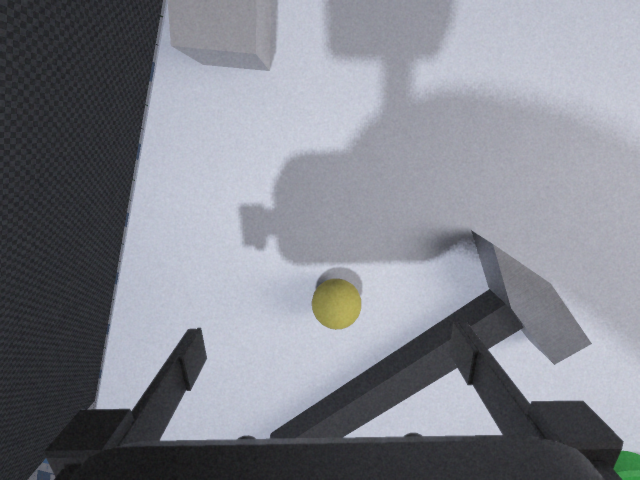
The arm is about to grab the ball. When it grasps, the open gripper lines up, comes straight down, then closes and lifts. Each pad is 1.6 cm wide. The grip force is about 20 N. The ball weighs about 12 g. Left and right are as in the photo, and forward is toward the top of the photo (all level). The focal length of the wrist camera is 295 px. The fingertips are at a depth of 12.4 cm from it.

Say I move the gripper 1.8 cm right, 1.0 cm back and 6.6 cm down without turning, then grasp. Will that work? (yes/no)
no

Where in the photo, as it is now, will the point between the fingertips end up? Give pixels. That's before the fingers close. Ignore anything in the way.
(353, 286)

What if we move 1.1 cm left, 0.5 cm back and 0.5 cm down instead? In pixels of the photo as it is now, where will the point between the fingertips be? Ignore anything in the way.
(302, 341)

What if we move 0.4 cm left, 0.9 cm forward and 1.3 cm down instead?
(316, 305)

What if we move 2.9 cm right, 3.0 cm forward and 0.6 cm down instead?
(398, 269)

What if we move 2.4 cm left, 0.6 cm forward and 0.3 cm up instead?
(268, 332)
